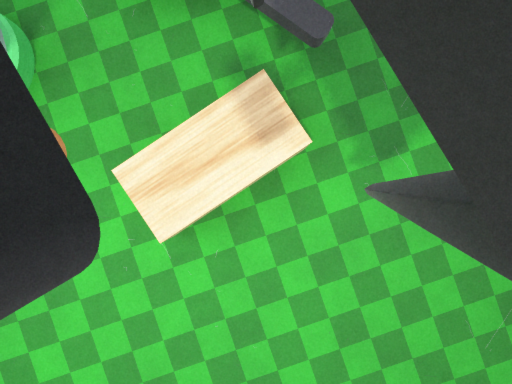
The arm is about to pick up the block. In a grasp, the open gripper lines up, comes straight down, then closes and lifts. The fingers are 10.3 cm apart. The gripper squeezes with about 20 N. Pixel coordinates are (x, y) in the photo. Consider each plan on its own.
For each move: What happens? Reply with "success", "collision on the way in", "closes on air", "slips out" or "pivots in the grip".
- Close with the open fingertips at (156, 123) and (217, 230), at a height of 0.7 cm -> success
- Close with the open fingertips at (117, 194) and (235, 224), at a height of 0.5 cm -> slips out
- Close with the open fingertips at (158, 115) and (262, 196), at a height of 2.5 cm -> success
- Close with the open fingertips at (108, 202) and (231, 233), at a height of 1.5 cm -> slips out
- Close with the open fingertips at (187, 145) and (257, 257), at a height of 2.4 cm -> collision on the way in
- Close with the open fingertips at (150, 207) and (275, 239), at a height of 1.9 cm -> collision on the way in
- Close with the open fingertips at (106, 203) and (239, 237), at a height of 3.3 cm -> slips out
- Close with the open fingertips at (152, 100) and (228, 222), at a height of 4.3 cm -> closes on air
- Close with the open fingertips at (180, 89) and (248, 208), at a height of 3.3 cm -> success
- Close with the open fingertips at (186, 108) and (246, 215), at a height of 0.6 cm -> success
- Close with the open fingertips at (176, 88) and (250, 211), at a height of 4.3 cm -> closes on air
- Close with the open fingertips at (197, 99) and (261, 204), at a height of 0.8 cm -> success
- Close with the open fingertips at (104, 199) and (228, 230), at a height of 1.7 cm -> slips out
